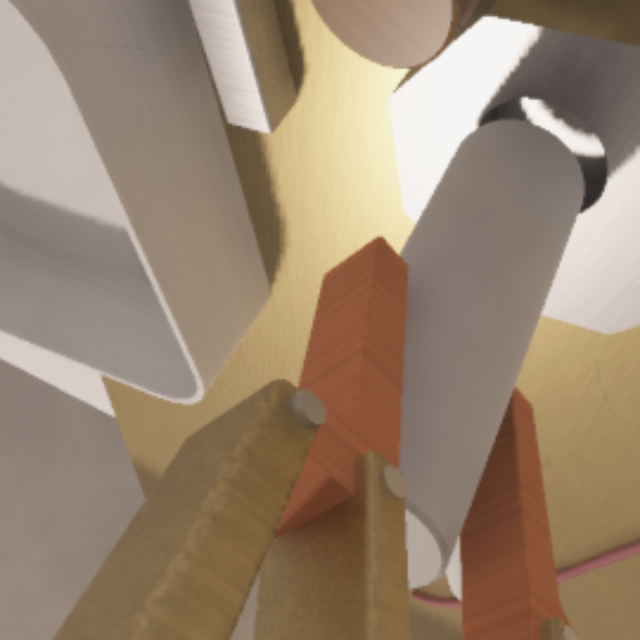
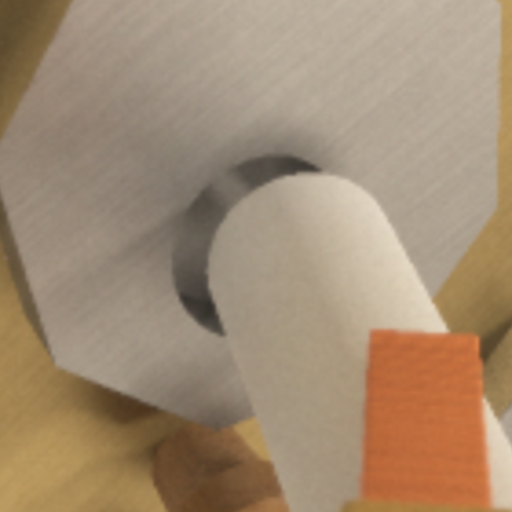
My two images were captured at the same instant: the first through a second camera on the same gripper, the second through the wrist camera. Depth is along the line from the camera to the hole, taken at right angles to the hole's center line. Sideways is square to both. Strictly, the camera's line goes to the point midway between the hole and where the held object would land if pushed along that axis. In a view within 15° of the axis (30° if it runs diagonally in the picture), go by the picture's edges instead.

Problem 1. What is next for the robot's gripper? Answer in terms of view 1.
Swing the gripped object's tail end 3 degrees left and 11 degrees away from the camera, pivoting on its tip. Shift the gripped object 2.1 mm right and 3.5 mm toward the camera. Then slide it straight in.
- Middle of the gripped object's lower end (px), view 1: [515, 184]
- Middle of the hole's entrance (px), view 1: [539, 162]
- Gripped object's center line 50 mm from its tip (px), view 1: [448, 333]
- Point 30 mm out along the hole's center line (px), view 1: [486, 257]
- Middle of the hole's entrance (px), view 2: [262, 252]
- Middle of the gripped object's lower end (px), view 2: [301, 264]
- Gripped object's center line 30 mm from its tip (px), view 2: [352, 377]
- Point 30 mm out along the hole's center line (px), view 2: [347, 347]
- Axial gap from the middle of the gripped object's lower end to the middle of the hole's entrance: 5.8 mm
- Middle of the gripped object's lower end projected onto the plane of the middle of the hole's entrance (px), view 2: [285, 247]
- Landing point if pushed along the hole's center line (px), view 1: [525, 167]
